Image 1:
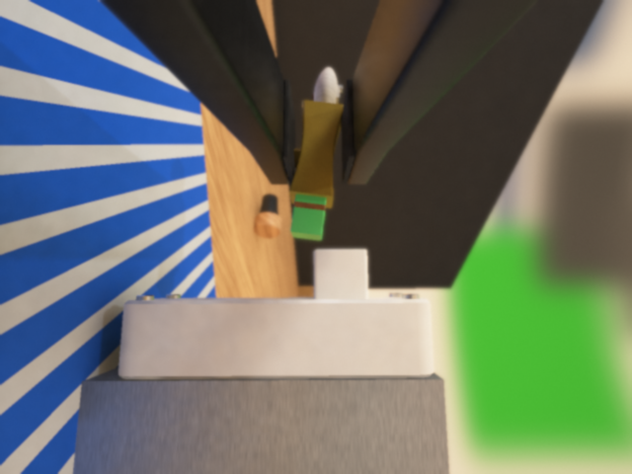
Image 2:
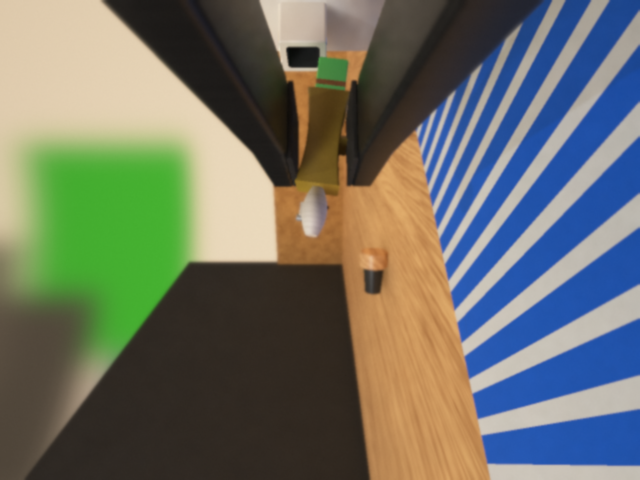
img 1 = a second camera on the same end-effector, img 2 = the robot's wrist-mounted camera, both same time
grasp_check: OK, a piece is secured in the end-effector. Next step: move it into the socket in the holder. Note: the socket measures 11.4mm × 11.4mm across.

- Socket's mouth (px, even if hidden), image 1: (339, 252)
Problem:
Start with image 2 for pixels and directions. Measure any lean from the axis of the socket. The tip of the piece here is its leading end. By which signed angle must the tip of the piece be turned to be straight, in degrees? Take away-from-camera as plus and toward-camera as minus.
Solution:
+2°
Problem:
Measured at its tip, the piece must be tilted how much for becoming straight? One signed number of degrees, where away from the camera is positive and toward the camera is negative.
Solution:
+2°
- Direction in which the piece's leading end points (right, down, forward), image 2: [0.13, -0.98, 0.13]
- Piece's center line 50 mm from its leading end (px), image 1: (325, 99)
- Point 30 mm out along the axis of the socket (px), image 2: (303, 135)
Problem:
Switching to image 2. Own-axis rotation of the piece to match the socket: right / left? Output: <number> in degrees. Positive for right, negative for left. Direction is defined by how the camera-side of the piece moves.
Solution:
0
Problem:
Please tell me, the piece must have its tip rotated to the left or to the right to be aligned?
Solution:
To the left.
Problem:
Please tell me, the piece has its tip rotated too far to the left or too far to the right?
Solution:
Too far to the right.
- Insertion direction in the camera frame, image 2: [-0.01, -0.99, 0.16]
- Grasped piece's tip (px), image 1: (306, 236)
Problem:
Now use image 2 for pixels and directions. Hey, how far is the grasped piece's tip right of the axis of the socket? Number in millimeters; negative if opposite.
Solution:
11
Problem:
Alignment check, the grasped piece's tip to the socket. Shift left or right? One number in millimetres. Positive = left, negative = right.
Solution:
11
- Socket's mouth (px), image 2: (303, 57)
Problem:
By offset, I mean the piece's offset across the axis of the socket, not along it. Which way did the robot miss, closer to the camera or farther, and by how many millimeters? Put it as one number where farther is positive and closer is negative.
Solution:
-2 mm
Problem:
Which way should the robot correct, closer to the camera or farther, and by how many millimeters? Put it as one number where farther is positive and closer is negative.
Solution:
+2 mm
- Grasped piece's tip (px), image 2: (333, 66)
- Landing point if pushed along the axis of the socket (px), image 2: (333, 53)
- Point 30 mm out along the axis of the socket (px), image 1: (337, 165)
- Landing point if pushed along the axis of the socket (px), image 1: (306, 251)
